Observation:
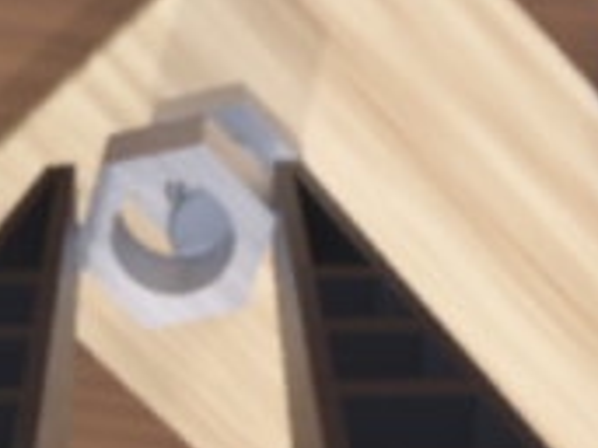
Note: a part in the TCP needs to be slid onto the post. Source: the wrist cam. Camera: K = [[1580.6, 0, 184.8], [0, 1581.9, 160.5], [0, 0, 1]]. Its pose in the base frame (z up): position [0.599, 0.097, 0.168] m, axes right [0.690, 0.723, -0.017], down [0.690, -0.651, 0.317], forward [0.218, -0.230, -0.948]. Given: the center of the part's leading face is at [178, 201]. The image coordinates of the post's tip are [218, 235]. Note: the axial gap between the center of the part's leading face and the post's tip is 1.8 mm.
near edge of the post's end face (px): [220, 187]
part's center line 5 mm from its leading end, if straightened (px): [177, 220]
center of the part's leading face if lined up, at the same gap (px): [218, 242]
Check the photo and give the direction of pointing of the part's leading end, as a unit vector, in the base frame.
[-0.01, 0.06, -1.00]
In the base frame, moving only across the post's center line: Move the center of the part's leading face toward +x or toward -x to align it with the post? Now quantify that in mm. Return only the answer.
+x, 5.5 mm
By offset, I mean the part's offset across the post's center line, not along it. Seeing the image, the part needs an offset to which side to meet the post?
The right
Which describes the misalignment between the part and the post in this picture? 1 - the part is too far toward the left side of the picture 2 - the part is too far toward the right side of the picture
1
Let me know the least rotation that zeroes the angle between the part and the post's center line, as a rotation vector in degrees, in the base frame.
[-3, -1, 0]
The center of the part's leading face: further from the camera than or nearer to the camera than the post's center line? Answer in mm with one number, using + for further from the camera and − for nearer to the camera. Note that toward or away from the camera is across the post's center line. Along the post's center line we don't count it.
-3.9
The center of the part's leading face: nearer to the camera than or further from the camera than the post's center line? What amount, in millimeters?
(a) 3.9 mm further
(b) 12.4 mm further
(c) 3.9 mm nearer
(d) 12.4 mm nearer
c
